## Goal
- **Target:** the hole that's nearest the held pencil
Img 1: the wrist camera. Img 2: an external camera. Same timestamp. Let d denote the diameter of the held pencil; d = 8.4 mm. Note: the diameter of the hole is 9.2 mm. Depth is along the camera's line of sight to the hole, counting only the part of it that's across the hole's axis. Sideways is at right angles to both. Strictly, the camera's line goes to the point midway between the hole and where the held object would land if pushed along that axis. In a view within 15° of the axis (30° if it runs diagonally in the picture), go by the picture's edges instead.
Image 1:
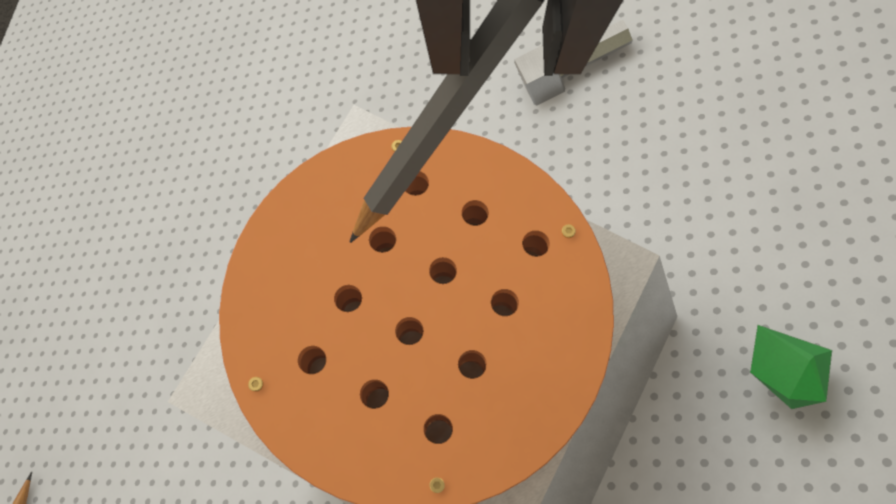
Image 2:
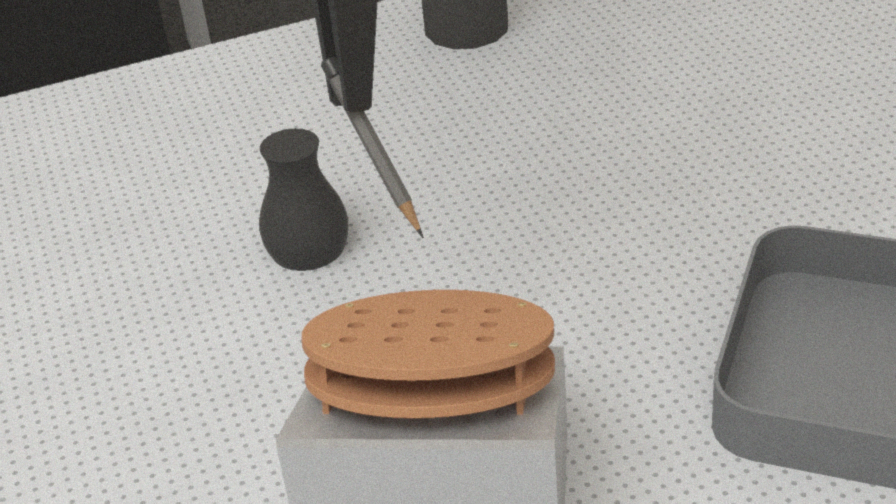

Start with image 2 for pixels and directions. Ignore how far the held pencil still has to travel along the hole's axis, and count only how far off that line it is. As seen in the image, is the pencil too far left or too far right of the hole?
Too far left
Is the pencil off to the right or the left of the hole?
It's off to the left.
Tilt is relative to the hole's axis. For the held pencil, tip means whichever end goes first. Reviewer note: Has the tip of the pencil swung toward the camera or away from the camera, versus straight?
The tip has swung 21° toward the camera.
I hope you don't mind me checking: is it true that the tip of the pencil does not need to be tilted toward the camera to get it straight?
Yes
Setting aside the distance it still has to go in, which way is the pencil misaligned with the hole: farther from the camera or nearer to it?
Farther
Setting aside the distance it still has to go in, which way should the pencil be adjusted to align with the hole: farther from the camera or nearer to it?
Nearer
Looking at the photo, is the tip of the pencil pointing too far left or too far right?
It's pointing too far right.
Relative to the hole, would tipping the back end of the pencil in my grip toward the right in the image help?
Yes
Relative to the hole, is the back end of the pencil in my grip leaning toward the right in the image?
No
